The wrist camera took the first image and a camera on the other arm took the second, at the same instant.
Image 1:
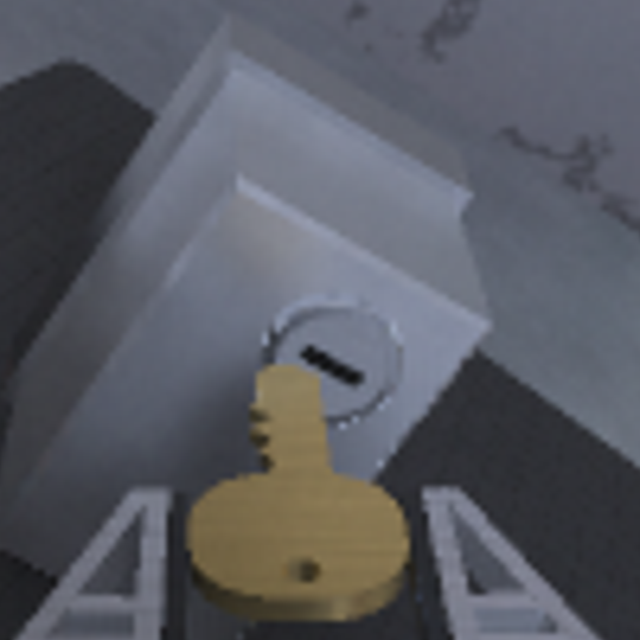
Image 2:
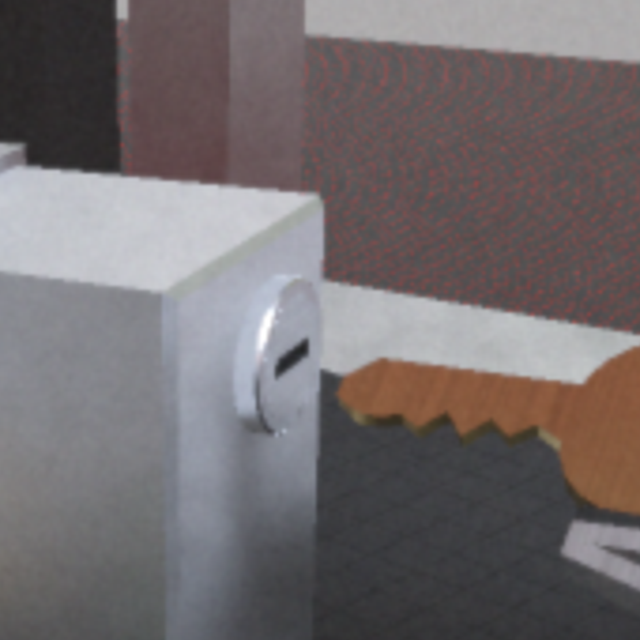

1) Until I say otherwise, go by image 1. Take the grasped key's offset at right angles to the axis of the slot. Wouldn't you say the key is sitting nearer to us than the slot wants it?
Yes
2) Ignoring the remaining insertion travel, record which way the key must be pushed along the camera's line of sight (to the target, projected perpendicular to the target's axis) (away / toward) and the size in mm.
Away, 5.4 mm
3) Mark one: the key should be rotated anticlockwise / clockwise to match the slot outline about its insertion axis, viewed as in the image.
clockwise
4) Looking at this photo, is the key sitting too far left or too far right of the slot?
It's sitting too far left.
